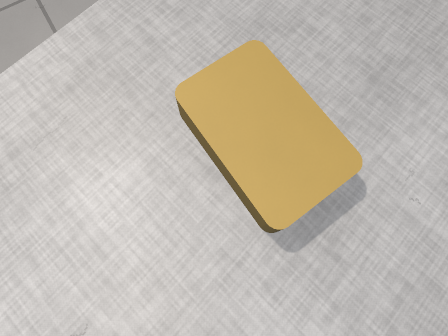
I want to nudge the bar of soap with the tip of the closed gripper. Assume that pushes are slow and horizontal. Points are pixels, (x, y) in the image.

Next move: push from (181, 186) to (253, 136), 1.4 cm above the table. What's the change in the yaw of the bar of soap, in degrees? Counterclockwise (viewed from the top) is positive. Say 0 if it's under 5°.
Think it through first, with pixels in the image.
In the image, it goes mostly right.
The center of mass is at (262, 133).
The push's line passes through the center of mass.
Pushing right, through the center of mass, slides it with almost no turn.
Answer: 0
